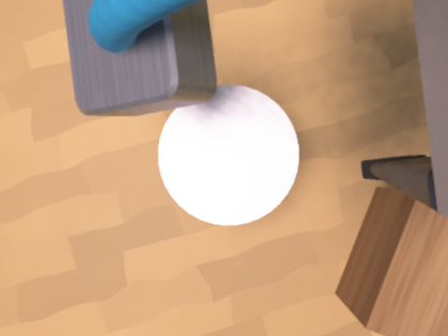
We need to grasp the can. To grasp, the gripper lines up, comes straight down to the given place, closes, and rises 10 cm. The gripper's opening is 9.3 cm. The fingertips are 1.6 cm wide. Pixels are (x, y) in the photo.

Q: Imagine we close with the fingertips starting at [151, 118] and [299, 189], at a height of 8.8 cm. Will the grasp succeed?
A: Yes
